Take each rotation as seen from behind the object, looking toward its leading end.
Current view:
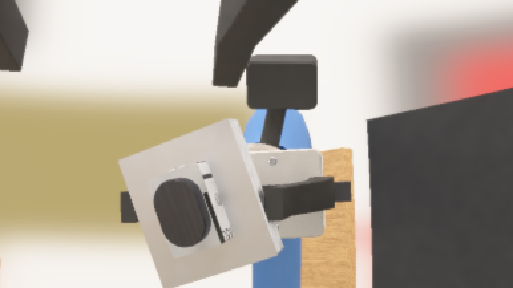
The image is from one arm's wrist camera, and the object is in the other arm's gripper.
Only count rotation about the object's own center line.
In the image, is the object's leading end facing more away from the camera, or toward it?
toward
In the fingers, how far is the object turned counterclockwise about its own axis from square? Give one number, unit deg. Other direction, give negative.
-18
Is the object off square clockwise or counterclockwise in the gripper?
clockwise
